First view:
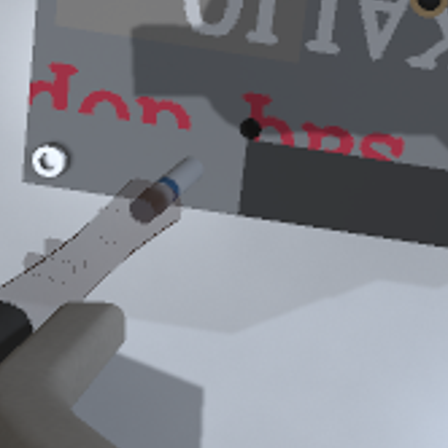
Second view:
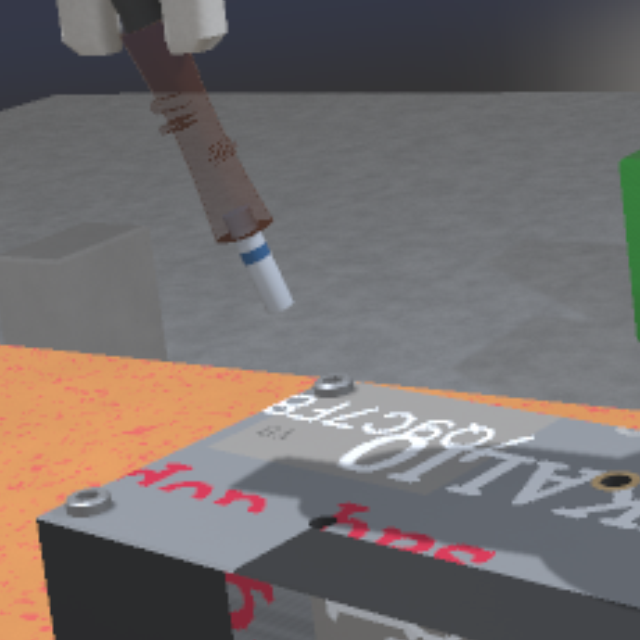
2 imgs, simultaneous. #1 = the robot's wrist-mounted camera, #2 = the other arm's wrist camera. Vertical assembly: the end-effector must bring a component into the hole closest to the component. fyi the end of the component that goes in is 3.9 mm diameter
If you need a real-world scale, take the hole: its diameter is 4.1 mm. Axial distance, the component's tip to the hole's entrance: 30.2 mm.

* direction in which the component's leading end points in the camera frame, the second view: [0.40, 0.90, 0.16]
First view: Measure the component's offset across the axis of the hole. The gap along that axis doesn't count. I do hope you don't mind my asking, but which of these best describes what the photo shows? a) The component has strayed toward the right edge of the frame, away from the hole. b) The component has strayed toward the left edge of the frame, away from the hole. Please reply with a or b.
b
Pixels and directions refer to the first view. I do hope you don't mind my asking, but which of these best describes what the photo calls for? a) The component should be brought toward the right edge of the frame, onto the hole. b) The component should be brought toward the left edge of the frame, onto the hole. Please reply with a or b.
a
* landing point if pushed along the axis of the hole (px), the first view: (236, 128)
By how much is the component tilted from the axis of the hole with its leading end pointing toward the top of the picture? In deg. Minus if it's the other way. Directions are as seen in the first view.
11
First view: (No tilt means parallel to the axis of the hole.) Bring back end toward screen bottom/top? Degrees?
Toward screen top, 11°
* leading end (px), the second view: (280, 307)
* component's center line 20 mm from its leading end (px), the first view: (120, 229)
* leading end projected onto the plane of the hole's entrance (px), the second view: (308, 519)
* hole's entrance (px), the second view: (322, 522)
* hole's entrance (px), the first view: (250, 129)
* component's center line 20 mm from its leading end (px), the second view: (218, 176)
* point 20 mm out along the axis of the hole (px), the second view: (304, 381)
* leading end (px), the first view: (192, 167)
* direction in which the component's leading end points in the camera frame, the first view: [0.25, -0.35, 0.90]
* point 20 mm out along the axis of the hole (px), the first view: (225, 153)
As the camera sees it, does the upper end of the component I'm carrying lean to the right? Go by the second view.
No
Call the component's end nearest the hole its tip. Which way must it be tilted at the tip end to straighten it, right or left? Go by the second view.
left
